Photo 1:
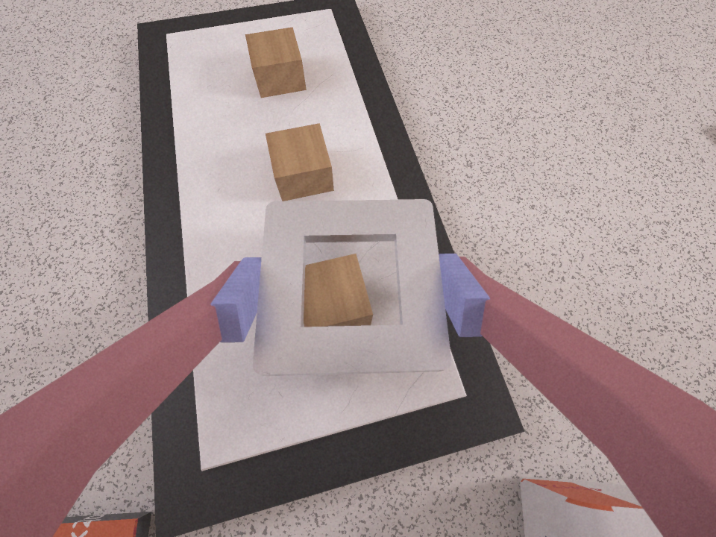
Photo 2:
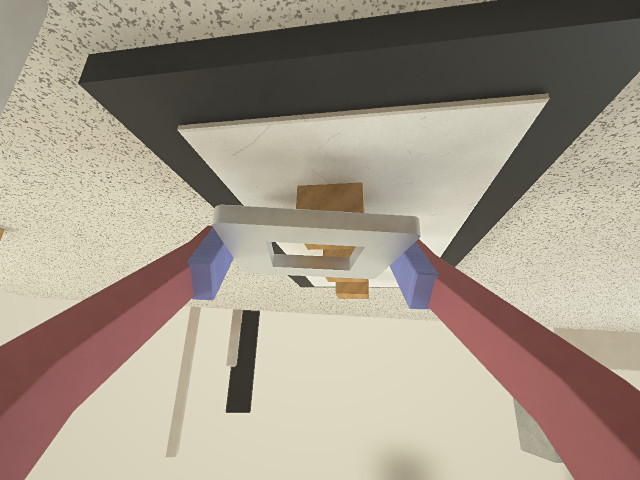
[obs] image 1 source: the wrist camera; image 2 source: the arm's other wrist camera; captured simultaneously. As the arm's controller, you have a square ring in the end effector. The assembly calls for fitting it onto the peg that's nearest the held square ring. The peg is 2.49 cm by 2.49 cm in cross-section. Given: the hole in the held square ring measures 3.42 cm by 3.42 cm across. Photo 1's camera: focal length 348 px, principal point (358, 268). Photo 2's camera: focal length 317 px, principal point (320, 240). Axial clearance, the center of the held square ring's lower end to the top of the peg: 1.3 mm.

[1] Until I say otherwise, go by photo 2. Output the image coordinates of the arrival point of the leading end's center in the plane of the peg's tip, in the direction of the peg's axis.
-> (314, 240)
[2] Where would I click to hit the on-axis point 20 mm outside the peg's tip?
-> (331, 289)
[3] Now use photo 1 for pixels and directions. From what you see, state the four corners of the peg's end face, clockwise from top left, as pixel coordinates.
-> (292, 268), (356, 253), (373, 314), (305, 331)
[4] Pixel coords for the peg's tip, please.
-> (331, 290)
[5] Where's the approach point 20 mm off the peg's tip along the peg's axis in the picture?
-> (328, 270)
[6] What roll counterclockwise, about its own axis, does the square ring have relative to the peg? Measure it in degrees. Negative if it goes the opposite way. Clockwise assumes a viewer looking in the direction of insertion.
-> -13
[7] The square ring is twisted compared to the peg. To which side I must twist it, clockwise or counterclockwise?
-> Counterclockwise
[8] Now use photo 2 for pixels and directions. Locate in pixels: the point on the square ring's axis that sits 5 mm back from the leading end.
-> (313, 255)
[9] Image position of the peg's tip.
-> (332, 239)
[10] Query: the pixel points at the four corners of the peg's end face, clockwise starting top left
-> (294, 229), (363, 227), (364, 248), (307, 249)
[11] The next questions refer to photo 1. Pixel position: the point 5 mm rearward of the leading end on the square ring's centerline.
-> (351, 279)
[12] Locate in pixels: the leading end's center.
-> (351, 283)
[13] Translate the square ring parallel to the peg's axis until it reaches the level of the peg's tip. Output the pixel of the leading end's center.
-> (351, 284)
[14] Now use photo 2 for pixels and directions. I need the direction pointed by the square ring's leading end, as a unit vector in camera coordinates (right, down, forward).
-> [0.03, -0.94, 0.33]
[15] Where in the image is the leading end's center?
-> (314, 243)
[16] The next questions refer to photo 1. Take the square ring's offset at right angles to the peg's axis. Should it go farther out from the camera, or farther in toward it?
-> Farther in toward the camera, 1.5 mm.
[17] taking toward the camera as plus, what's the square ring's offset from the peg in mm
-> -1.5 mm
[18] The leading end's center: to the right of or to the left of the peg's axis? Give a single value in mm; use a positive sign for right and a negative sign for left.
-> 7.3
